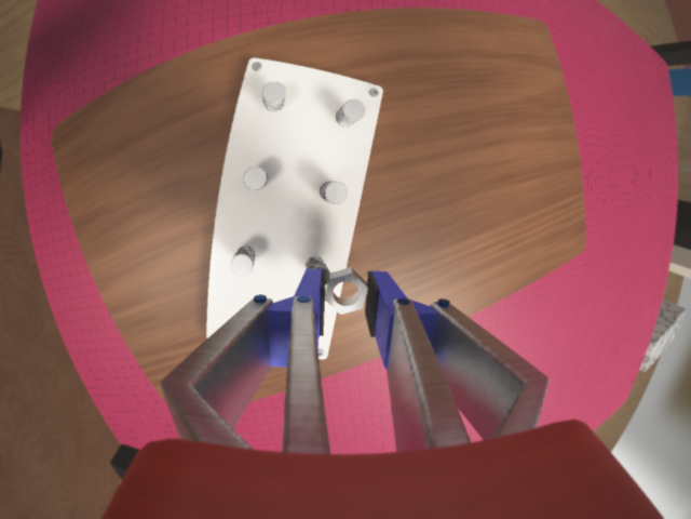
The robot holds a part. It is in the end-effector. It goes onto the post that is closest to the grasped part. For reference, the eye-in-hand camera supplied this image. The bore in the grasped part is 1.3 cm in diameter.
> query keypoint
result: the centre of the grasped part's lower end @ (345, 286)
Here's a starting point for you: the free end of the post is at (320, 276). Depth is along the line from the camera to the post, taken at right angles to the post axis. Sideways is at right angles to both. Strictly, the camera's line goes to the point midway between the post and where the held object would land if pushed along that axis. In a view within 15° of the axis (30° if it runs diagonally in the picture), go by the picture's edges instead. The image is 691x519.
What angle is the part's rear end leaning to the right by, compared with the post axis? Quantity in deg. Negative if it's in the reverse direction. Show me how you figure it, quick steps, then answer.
Leading end at (345, 286)
10 mm back along its center line: (346, 294)
If it were straight, that would be at (350, 293)
The difference has a component of 3.3 px to the left
At about 2.06 px/mm, that's 3.3 / 2.06 = 1.6 mm
Its rear end leans asin(1.6 / 10) = 9° that way, so its leading end points to the right
Final answer: -9
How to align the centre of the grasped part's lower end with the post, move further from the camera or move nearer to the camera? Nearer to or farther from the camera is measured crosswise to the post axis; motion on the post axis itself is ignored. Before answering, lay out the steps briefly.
Leading end at (345, 286), post at (320, 276)
Gap along the axis ≈ 5.3 mm
Pushed straight on, it lands at (343, 283)
Its miss has a component of 17.5 px further from the camera
Scale that way ≈ 1.77 px/mm
Offset = 17.5 / 1.77 = 9.9 mm
Final answer: Nearer
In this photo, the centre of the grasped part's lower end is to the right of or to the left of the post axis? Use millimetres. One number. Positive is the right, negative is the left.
8.7
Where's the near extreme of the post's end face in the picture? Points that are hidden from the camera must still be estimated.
(314, 267)
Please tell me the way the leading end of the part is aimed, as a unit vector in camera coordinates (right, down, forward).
[-0.05, -0.26, 0.96]
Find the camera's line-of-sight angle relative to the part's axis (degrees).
21 degrees
